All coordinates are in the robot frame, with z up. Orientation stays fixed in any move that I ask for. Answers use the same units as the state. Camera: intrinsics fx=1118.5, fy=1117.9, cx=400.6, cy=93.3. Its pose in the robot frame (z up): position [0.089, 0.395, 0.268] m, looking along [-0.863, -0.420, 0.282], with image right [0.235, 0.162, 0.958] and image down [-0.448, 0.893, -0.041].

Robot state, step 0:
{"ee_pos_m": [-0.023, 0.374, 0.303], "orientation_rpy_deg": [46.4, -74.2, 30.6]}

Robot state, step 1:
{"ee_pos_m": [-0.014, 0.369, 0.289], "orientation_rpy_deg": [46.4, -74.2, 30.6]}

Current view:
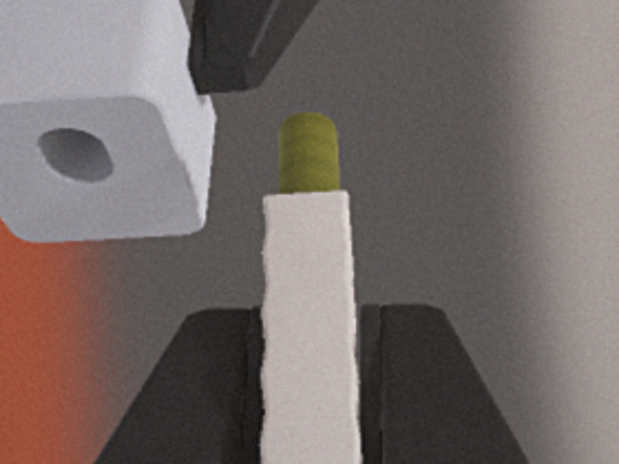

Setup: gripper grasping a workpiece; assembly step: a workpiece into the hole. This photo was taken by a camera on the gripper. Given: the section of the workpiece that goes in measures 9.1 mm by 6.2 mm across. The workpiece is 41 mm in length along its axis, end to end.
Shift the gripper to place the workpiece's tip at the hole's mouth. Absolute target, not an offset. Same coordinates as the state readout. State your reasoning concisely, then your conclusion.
Now at [-0.014, 0.369, 0.289]
Move by [-0.009, -0.003, -0.024]
x: -0.014 - 0.009 = -0.023
y: 0.369 - 0.003 = 0.366
z: 0.289 - 0.024 = 0.265
Answer: [-0.023, 0.366, 0.265]
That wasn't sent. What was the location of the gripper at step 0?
[-0.023, 0.374, 0.303]
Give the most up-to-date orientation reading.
[46.4, -74.2, 30.6]
